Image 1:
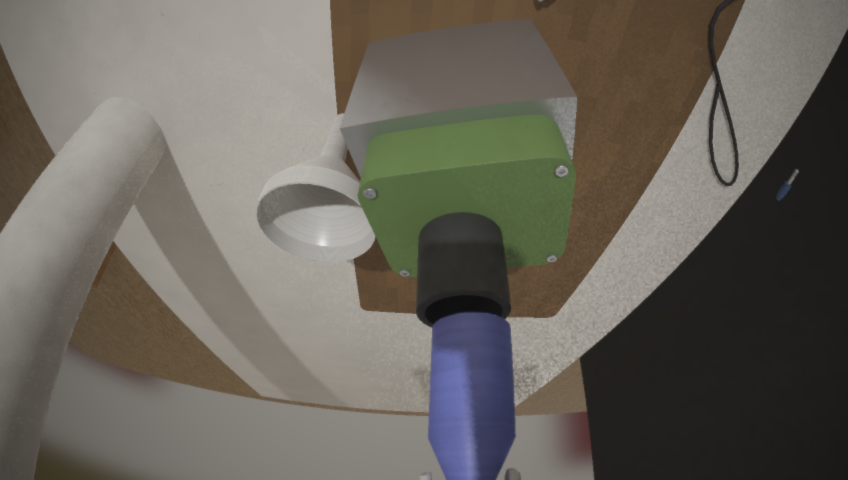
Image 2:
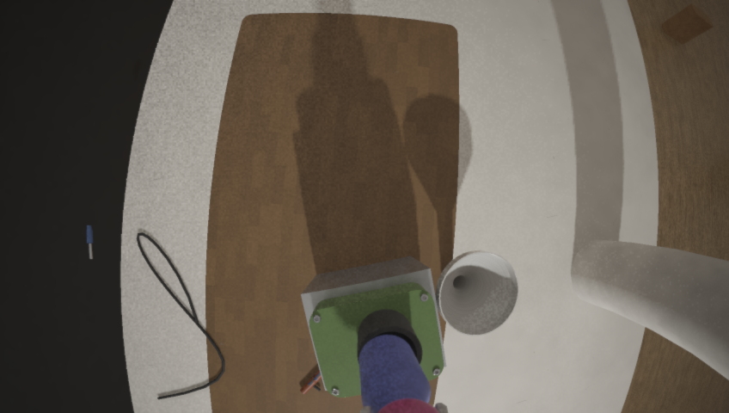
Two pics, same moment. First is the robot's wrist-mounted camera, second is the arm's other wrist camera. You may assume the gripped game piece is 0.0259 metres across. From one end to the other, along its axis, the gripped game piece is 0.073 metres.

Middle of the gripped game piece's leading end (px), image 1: (471, 328)
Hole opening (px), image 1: (463, 314)
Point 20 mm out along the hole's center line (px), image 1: (465, 370)
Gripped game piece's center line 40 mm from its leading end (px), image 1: (471, 450)
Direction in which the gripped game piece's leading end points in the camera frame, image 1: [0.04, -0.80, 0.59]
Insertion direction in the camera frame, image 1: [0.02, -0.79, 0.61]
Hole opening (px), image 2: (390, 356)
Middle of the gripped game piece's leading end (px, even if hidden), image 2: (386, 359)
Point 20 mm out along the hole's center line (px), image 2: (394, 373)
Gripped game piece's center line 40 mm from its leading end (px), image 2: (398, 400)
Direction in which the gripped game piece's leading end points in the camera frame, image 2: [-0.04, 0.07, 1.00]
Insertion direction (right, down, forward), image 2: [-0.02, 0.05, 1.00]
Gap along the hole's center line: 5.1 mm
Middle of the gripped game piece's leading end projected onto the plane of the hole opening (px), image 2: (385, 355)
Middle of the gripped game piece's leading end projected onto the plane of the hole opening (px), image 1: (470, 314)

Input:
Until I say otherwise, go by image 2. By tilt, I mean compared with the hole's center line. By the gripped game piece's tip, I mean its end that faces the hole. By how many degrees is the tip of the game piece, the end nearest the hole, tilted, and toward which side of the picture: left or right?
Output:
2° to the left

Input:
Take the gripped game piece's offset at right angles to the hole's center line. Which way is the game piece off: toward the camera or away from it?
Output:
Toward the camera, 0.9 mm.

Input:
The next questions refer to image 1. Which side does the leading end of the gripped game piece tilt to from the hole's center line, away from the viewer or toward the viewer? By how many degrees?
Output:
Toward, 1°

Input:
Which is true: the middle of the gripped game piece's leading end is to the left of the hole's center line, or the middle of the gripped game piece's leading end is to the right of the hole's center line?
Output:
Right
